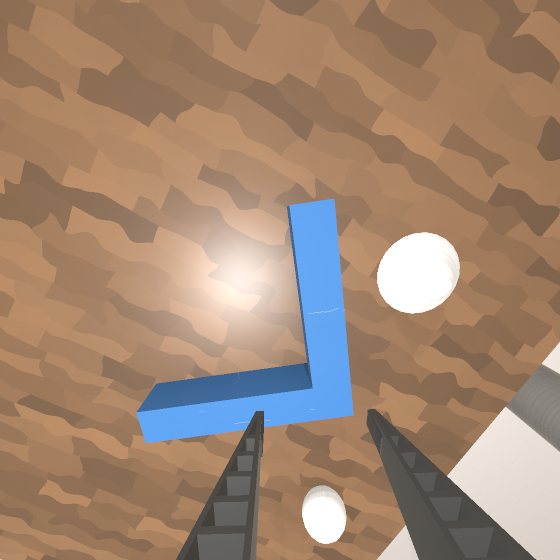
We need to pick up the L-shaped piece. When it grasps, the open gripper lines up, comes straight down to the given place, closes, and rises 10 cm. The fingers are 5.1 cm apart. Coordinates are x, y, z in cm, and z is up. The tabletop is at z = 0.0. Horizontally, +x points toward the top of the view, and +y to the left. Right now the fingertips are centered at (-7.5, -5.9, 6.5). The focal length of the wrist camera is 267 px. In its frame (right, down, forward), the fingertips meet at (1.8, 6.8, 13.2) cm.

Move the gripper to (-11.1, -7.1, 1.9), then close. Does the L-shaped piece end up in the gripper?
No.

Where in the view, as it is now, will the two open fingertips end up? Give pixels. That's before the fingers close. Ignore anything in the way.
(284, 412) and (357, 411)

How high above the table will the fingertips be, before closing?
1.9 cm
